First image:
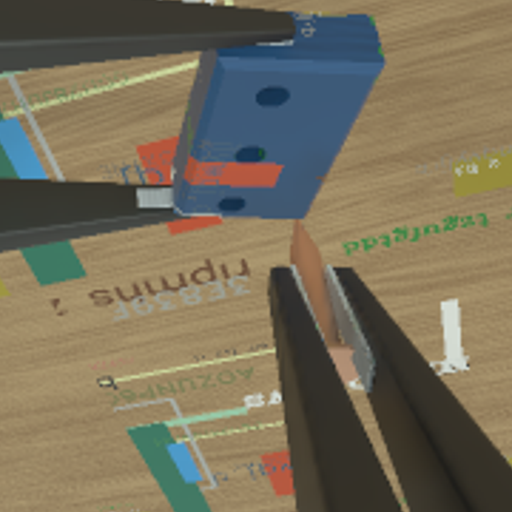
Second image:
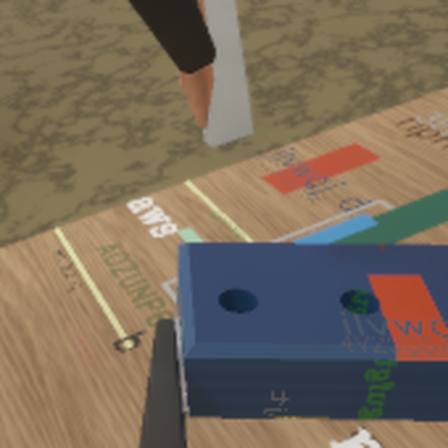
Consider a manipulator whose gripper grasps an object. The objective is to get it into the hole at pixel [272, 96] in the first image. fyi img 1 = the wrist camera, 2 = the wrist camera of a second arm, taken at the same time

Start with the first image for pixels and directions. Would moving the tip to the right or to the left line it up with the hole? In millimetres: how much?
left, 0.9 mm

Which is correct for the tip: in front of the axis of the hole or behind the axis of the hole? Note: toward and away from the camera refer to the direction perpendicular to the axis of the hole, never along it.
in front

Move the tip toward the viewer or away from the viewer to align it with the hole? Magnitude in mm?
away, 8.2 mm

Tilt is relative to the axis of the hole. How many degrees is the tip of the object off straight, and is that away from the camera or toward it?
9.3°, away from the camera

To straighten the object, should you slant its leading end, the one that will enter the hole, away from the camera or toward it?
toward

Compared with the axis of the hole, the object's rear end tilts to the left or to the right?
right
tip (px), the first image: [296, 219]
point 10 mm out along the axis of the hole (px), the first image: [278, 133]
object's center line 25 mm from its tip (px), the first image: [321, 331]
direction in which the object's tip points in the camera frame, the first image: [0.02, -0.70, 0.71]
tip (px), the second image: [203, 128]
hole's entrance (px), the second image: [238, 300]
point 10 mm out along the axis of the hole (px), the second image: [241, 256]
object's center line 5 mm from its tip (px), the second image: [199, 100]
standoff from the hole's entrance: 36.4 mm
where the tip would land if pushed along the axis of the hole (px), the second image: [195, 306]
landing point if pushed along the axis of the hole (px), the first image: [273, 73]

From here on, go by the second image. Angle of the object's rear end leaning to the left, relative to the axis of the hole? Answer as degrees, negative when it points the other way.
9.5

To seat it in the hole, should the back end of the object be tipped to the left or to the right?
right
